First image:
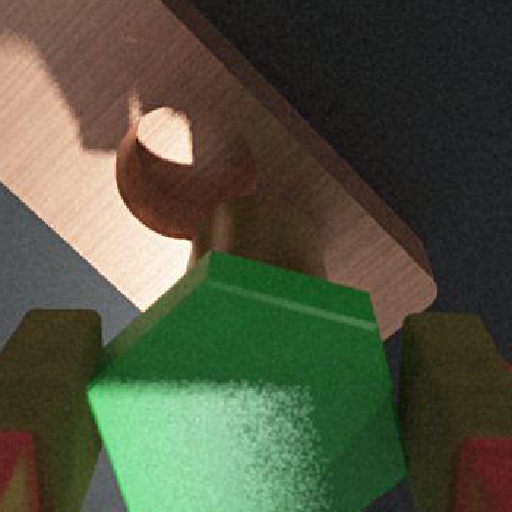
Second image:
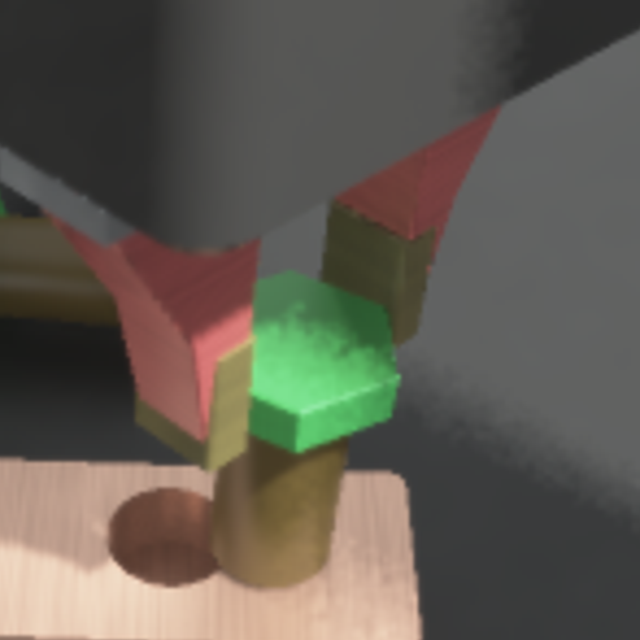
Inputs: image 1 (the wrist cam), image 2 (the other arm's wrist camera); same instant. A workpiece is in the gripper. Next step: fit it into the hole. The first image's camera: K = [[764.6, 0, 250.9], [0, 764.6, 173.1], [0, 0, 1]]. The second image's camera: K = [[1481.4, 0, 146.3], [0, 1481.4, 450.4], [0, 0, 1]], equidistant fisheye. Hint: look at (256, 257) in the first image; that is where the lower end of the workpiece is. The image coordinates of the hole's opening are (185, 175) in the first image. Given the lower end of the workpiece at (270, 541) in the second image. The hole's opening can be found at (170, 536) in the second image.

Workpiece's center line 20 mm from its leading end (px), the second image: (280, 459)

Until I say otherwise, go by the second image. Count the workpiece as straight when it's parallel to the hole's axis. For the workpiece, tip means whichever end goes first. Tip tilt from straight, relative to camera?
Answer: 3.9° toward the camera.

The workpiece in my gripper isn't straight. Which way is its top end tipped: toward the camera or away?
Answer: Away from the camera.
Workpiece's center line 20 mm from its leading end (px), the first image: (254, 315)

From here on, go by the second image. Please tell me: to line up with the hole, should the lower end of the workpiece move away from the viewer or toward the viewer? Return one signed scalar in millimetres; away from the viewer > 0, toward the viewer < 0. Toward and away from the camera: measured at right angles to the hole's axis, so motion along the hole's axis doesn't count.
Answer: 0
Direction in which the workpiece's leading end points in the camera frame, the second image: [-0.03, 0.72, 0.69]
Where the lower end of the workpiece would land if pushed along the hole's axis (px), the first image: (257, 255)
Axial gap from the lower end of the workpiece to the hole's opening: 1 mm
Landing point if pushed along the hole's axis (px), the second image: (270, 544)
